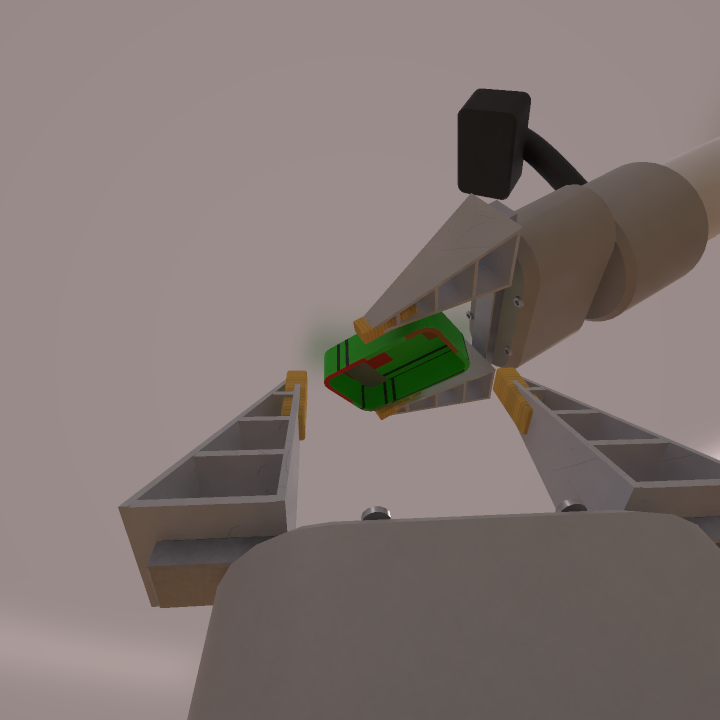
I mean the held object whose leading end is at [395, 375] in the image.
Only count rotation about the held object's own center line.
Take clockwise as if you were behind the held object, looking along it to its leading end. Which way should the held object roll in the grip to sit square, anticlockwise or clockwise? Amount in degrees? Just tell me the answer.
Anticlockwise, 29.9 degrees

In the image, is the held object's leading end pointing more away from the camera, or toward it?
Toward
